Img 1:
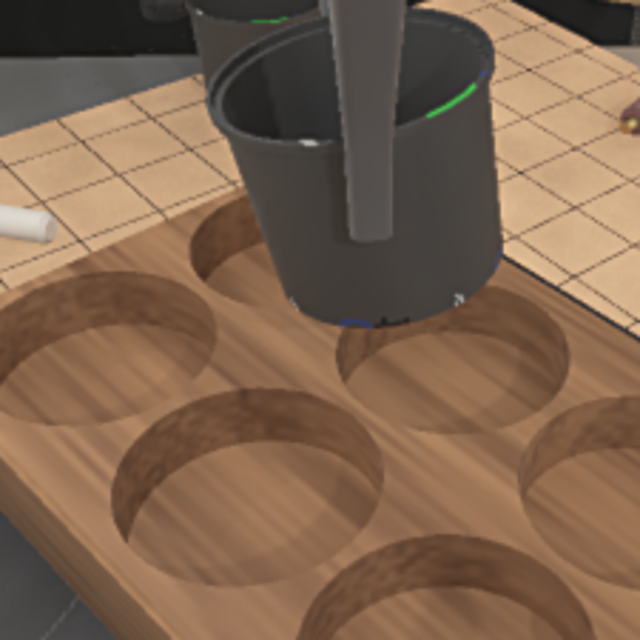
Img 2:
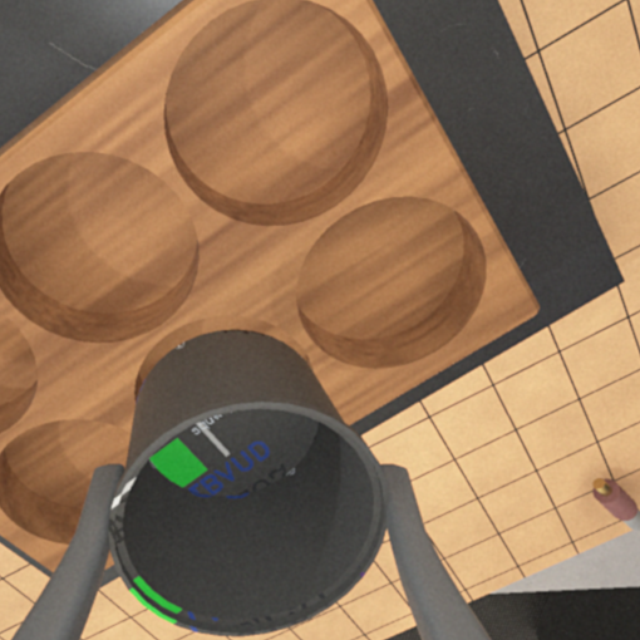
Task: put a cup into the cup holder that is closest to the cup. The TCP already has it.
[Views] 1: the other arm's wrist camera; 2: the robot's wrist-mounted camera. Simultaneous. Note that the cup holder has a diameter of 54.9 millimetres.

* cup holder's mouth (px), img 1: [453, 351]
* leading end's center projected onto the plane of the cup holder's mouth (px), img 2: [224, 355]
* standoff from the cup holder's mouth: 28.2 mm
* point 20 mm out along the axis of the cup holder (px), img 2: [230, 437]

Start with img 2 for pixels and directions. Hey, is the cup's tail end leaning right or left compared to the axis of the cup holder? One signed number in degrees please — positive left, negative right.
-3

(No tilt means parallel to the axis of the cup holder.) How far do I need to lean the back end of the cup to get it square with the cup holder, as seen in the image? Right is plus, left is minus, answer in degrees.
-3°
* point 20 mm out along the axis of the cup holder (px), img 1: [455, 282]
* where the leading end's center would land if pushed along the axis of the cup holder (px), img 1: [394, 357]
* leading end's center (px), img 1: [391, 257]
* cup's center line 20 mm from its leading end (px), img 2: [239, 461]

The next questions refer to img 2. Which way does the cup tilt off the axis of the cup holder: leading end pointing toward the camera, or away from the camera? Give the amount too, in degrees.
away, 9°

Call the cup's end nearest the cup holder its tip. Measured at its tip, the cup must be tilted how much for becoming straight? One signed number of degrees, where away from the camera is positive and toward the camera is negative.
-9°
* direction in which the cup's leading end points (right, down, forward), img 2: [-0.13, -0.33, 0.93]

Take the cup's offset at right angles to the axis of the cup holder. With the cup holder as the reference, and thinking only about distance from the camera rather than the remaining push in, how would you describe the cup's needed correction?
Further from the camera
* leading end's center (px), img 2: [230, 417]
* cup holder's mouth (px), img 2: [226, 393]

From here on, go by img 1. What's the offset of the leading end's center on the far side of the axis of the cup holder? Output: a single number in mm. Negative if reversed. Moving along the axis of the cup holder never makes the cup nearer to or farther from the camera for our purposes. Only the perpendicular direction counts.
-2.2
